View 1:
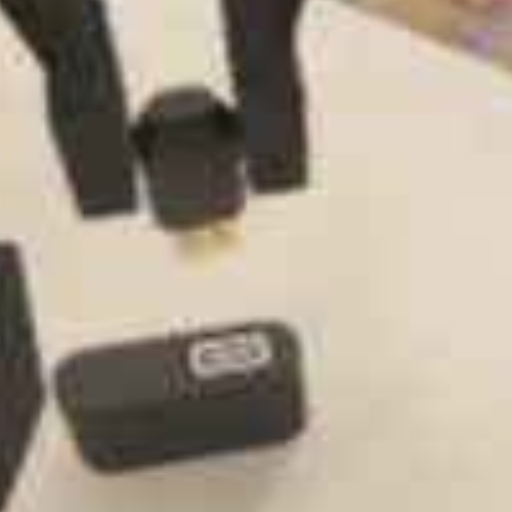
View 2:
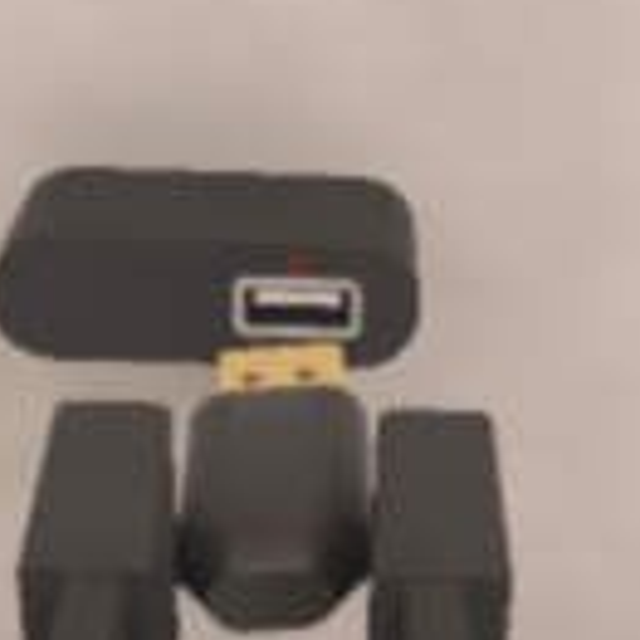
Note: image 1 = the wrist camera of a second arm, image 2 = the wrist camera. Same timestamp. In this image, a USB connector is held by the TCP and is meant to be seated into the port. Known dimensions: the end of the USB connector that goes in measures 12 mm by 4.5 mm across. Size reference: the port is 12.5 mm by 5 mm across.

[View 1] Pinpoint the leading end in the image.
[206, 245]
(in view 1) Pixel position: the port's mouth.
[230, 354]
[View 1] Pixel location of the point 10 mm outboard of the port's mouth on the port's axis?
[224, 323]
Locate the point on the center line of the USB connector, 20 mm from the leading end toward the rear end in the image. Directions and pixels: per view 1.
[193, 177]
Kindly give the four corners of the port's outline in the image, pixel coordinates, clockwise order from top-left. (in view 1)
[197, 349], [259, 339], [262, 358], [200, 369]
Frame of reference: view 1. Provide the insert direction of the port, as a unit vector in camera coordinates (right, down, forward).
[0.00, 0.59, 0.81]
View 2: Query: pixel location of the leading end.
[282, 366]
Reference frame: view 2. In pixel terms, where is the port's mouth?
[297, 307]
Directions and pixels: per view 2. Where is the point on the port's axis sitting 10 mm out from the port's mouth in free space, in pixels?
[294, 342]
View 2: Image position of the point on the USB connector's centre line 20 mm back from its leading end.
[277, 476]
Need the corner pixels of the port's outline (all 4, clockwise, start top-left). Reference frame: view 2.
[242, 285], [352, 288], [350, 329], [242, 326]
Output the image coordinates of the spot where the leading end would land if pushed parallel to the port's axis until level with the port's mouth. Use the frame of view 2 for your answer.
[292, 267]
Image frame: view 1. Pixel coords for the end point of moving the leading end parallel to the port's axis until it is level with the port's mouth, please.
[224, 335]
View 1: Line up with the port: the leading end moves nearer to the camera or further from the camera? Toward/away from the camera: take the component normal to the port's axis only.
nearer
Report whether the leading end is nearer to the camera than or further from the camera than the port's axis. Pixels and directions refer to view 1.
further
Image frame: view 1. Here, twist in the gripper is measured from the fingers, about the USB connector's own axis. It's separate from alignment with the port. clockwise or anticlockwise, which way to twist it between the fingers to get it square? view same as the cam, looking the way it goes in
clockwise
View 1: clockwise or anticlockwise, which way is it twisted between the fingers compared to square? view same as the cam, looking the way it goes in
anticlockwise
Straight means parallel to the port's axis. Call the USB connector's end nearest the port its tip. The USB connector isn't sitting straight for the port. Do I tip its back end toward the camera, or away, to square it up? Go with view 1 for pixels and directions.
Away
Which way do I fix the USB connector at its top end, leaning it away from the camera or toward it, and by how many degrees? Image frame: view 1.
Away from the camera, 6°
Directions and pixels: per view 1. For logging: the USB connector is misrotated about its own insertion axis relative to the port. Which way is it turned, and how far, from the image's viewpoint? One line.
counterclockwise 7 degrees
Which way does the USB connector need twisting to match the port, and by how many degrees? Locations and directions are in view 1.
Clockwise, 7°
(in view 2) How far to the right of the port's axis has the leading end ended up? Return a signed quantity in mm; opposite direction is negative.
-1
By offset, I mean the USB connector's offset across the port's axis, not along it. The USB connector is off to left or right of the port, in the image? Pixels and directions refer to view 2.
Left
